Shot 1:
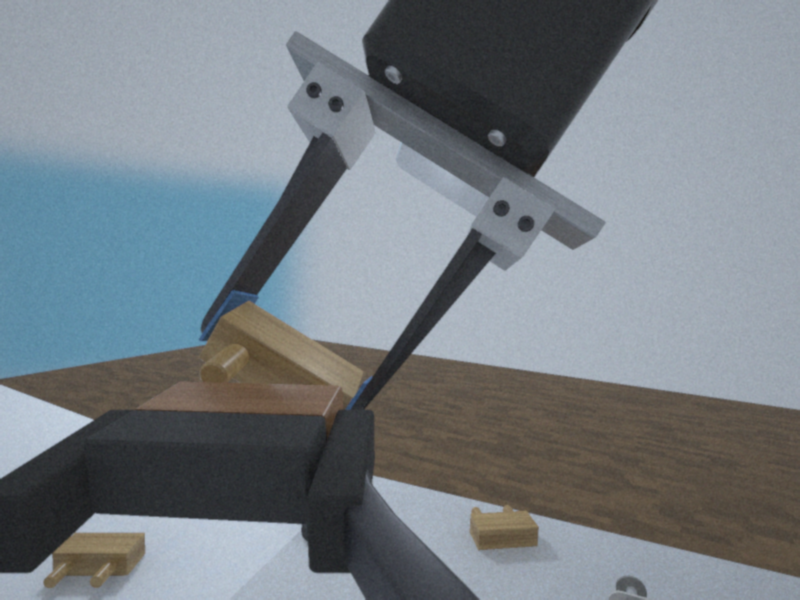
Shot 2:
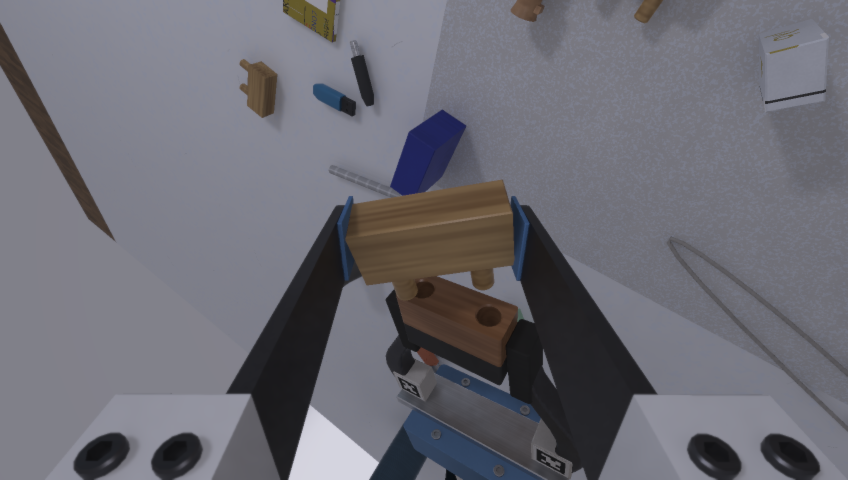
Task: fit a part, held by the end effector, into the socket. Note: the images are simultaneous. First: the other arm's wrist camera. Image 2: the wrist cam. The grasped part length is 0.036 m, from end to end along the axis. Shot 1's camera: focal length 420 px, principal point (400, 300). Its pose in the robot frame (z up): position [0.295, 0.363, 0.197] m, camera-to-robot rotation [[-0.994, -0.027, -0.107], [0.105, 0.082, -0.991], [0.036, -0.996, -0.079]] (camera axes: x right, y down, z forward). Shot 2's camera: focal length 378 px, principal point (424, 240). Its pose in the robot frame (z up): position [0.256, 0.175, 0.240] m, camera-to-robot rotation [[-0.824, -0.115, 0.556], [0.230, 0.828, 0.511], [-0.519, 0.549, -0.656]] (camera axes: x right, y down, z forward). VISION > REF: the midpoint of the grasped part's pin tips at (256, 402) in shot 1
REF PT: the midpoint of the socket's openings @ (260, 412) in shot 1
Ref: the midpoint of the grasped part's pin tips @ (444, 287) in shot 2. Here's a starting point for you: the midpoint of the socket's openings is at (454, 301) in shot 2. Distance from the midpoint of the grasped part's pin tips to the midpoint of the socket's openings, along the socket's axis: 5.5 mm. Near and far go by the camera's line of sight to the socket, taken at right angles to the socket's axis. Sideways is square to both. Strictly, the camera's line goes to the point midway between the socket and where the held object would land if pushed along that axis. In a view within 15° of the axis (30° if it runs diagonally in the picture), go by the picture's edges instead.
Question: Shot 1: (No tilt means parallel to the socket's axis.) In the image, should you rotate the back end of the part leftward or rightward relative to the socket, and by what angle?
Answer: Rightward, 4°
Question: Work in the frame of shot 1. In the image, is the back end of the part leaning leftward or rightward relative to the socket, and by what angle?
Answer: Leftward, 4°
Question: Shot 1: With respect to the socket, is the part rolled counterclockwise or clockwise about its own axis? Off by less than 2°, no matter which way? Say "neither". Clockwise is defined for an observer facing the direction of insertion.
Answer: Counterclockwise
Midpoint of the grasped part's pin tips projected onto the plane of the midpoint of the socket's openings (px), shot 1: (247, 412)
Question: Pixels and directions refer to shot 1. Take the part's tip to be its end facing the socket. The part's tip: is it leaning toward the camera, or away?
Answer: away
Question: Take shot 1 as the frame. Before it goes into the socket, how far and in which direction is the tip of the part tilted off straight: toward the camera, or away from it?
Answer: 2° away from the camera
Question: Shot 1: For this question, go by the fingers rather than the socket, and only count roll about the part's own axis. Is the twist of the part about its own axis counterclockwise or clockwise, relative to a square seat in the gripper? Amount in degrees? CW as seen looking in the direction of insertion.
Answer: Counterclockwise, 1°
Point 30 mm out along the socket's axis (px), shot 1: (298, 371)
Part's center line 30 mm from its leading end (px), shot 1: (291, 359)
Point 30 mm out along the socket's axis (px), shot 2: (446, 235)
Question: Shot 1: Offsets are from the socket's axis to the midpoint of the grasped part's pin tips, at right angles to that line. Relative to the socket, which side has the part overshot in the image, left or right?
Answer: Left
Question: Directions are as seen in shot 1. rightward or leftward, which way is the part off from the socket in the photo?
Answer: leftward
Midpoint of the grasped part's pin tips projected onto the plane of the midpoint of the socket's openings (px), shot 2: (446, 298)
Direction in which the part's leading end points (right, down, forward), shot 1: [-0.05, 0.23, -0.97]
